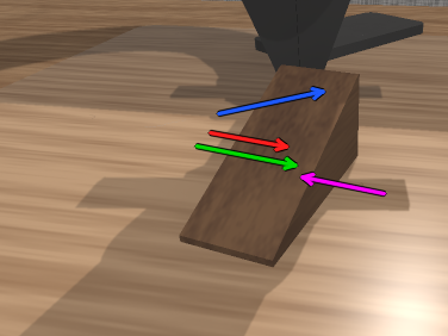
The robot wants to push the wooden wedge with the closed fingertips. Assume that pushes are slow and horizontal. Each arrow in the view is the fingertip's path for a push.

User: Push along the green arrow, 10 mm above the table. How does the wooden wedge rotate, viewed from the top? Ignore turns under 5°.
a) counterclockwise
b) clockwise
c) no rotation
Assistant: a
